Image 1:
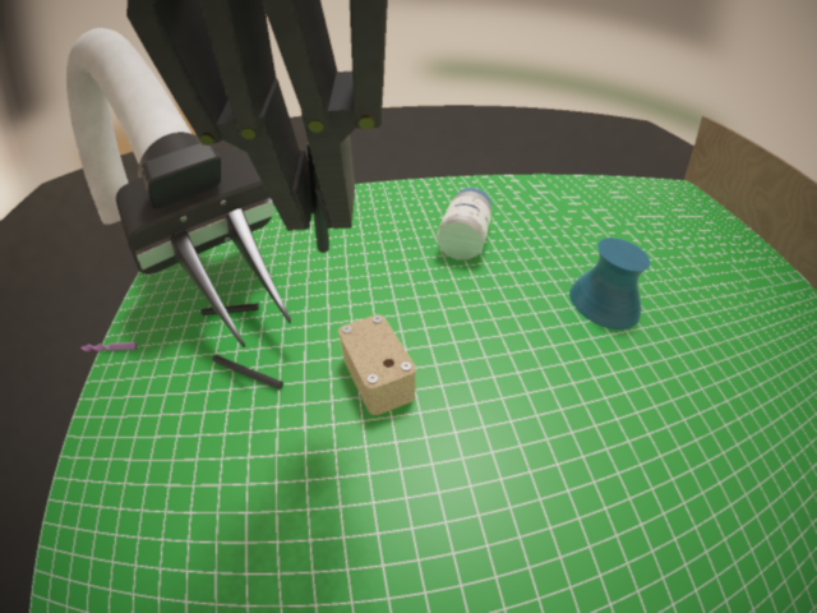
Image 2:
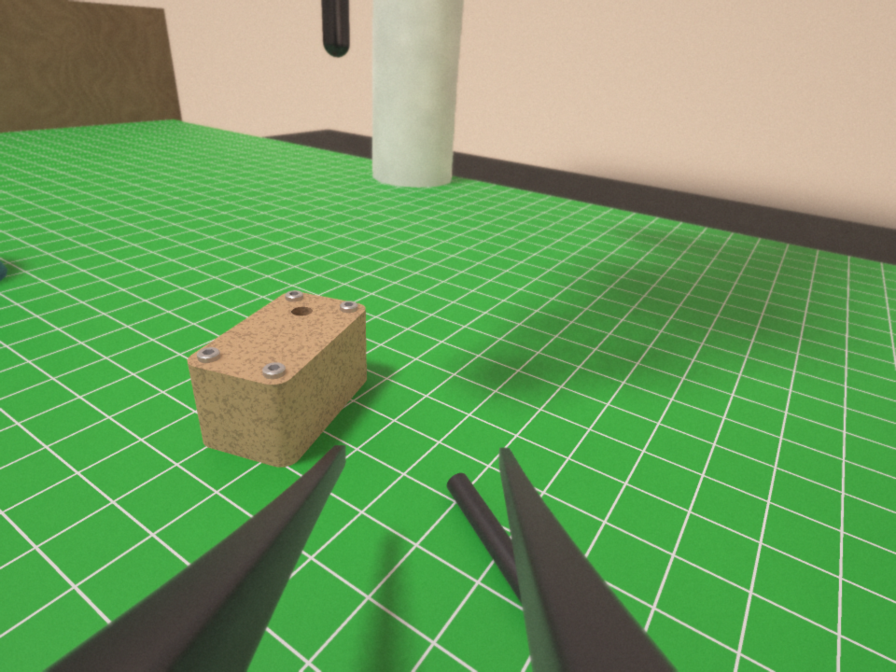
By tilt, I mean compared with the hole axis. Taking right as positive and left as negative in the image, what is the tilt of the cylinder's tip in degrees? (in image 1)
-3°

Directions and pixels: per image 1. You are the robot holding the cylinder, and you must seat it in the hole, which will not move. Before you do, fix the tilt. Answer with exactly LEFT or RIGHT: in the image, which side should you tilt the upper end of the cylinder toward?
LEFT

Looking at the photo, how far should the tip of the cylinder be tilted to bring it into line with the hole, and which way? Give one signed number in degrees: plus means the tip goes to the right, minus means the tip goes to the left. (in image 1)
3°

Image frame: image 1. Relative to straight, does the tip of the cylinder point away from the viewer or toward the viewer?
away

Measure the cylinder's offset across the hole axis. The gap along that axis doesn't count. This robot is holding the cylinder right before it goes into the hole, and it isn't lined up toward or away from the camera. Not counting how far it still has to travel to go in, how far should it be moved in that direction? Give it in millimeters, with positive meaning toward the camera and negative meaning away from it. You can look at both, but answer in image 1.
+6.8 mm

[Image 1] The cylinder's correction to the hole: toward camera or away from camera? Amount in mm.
Toward camera, 6.8 mm.

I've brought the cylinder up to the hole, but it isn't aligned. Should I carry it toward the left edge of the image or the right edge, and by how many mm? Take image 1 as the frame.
The right edge, 26.8 mm

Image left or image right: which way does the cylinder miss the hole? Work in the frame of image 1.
Image left
